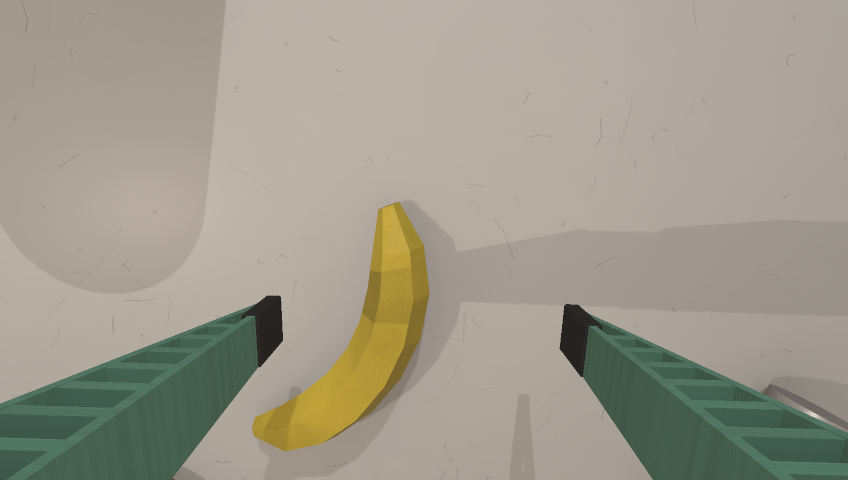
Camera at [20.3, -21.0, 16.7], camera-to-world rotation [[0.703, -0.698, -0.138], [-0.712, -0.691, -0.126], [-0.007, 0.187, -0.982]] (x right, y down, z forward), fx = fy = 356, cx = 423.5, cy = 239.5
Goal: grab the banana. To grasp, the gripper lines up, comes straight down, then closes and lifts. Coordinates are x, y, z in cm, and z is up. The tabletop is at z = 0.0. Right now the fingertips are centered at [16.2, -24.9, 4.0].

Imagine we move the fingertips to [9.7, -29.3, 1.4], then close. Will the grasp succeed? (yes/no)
no
